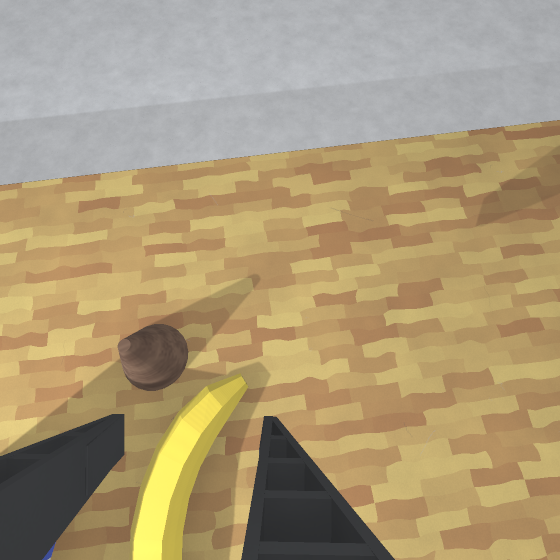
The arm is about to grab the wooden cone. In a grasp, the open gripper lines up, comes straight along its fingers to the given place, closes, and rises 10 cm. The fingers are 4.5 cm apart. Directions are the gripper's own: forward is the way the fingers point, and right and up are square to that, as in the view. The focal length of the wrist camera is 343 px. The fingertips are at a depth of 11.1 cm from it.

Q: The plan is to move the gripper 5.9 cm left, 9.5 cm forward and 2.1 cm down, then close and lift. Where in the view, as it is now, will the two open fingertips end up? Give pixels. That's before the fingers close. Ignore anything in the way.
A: [101, 395] and [175, 396]

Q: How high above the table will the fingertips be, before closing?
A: 2.1 cm

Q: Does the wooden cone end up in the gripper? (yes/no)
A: no

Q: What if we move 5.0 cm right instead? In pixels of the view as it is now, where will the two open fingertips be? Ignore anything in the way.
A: [278, 437] and [418, 439]

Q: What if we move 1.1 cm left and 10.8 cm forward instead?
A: [186, 356] and [257, 357]

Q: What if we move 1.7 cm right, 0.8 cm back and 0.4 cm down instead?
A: [169, 459] and [319, 462]
